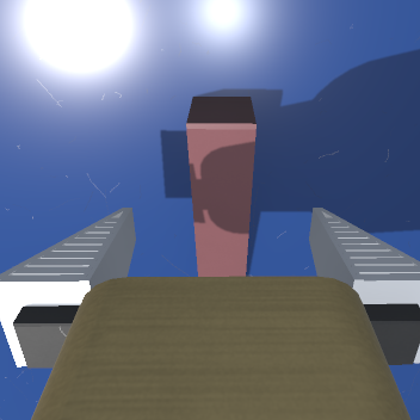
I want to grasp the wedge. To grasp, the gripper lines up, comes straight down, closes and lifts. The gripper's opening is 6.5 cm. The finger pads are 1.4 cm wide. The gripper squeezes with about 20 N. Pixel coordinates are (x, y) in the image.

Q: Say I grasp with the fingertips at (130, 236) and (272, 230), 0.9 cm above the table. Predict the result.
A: It's held firmly, and lifts cleanly.
